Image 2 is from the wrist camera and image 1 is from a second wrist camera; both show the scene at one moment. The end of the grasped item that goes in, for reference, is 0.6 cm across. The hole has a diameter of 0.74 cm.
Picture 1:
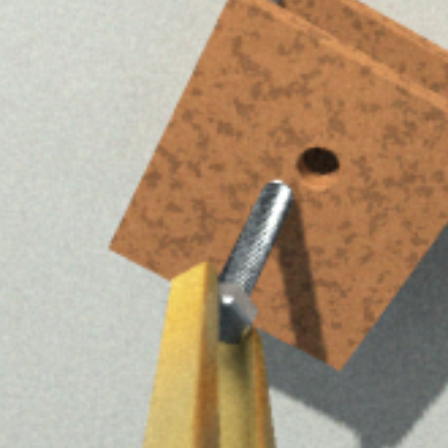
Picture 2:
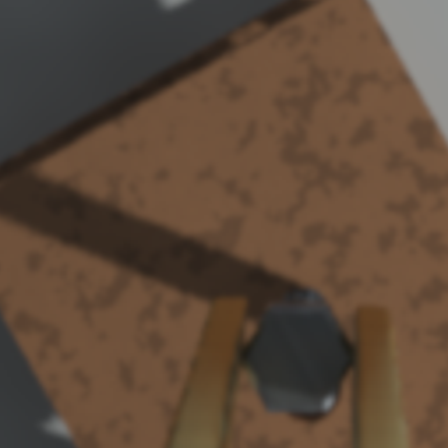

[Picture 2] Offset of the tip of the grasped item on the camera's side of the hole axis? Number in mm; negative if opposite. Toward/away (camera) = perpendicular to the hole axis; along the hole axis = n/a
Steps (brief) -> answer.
Picture 2: tip at [304, 315], hole at [305, 386]
Picture 1: tip at [278, 194], hole at [318, 168]
Let g be the gap along the axis, d the offset away from picture 2's camera, and s the offset to the right in picture 2
s ≈ 0.6 mm
In picture 2 it looks -7.4 mm out along the axis: 0.28 g + 0.96 d = -7.4
In picture 1 it looks 6.3 mm out along the axis: 0.45 g - 0.71 d - 0.54 s = 6.3
Solving: g = 1.8 mm, d = -8.2 mm
Answer: 8.2
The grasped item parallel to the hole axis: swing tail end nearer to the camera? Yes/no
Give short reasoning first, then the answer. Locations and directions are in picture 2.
Tip at [304, 315]
30 mm back along its center line: [299, 350]
If it were straight, that would be at [311, 396]
The difference has a component of 45.6 px nearer to the camera
At about 10.71 px/mm, that's 45.6 / 10.71 = 4.3 mm
Its tail end leans asin(4.3 / 30) = 8° that way, so its tip points further from the camera
Answer: no
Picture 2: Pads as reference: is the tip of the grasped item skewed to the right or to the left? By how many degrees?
0°
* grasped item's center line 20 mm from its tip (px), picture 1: [246, 260]
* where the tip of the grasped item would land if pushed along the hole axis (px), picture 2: [304, 311]
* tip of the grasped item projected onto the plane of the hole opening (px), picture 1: [279, 189]
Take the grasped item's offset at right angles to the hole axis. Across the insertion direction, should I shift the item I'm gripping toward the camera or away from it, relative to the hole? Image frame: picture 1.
I should shift it toward the camera.
